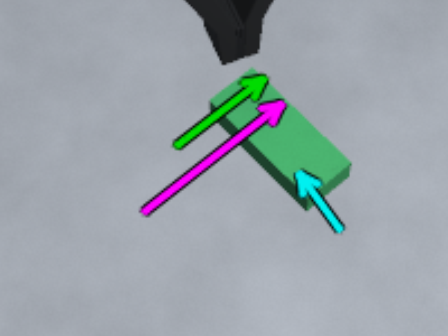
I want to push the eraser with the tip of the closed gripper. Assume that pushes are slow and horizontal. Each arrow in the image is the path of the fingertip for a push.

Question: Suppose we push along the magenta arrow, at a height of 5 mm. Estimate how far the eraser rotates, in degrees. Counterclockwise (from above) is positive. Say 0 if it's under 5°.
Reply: -45
